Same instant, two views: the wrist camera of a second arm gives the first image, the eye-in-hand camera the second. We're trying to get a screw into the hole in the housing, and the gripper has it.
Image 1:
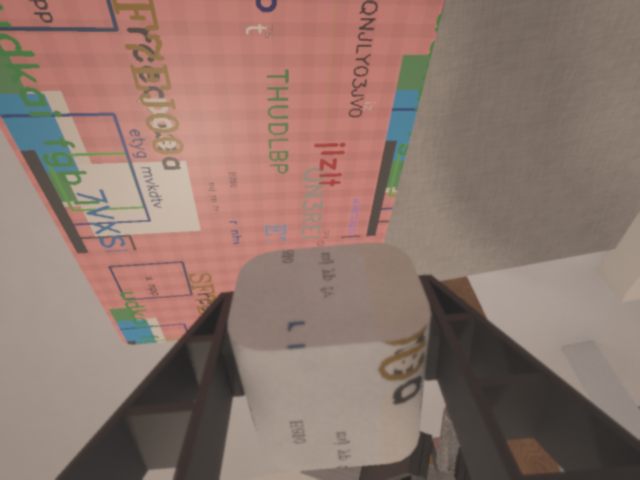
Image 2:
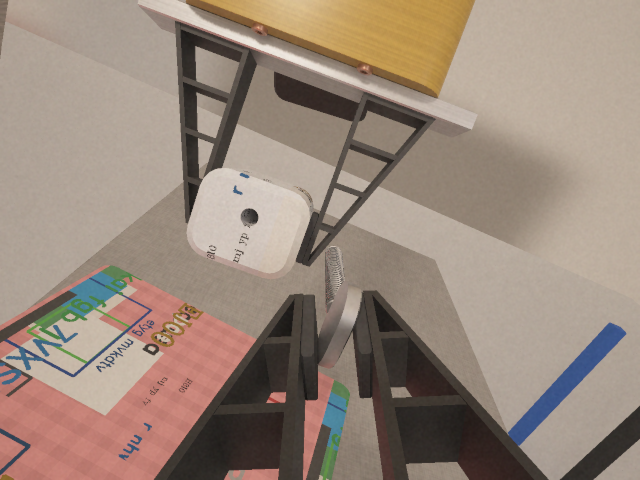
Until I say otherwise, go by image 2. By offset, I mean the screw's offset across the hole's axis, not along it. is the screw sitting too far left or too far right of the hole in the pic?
too far right

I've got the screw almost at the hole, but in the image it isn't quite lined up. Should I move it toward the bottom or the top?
top

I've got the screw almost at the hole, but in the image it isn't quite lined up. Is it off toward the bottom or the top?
bottom

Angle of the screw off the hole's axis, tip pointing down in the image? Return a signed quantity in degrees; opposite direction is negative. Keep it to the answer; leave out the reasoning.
-11

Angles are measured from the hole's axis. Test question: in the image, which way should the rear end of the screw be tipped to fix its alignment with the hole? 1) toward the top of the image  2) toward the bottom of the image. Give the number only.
1

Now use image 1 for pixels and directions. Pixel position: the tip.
(454, 412)

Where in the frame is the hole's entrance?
(338, 422)

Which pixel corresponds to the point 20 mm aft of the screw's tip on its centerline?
(448, 446)

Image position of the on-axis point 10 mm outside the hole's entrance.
(340, 448)

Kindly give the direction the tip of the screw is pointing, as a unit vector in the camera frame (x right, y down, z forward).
[-0.14, -0.72, -0.67]

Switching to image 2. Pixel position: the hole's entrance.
(249, 217)

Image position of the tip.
(333, 253)

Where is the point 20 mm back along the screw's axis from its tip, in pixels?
(335, 284)

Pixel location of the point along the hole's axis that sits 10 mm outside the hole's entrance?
(242, 221)

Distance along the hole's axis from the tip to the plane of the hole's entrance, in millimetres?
1.7 mm

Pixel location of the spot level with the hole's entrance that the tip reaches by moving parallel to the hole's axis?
(333, 252)

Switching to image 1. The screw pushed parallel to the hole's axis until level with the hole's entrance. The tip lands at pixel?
(455, 407)
